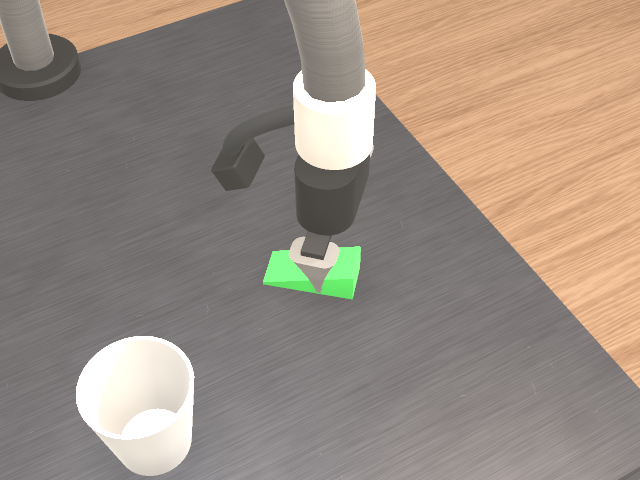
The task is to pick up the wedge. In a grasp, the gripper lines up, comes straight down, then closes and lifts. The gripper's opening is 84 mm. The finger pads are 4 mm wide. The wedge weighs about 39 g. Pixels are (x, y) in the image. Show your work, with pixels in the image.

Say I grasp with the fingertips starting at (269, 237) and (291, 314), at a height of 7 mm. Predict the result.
Way in: clear.
The fingers overlap it by 2 mm from their tips.
They meet a corner or a slope.
That's too steep for friction to hold.
Answer: It slips out of the fingers as they lift.
